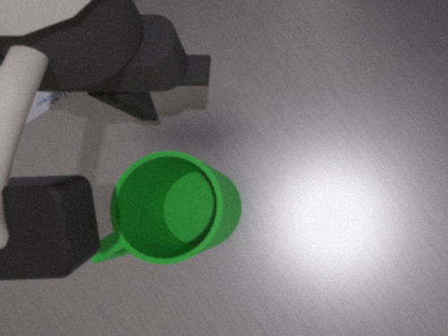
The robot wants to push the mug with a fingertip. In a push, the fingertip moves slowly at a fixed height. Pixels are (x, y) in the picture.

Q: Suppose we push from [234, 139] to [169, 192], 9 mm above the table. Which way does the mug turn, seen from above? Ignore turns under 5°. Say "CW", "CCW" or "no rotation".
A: CCW

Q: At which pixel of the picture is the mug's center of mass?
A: [182, 211]
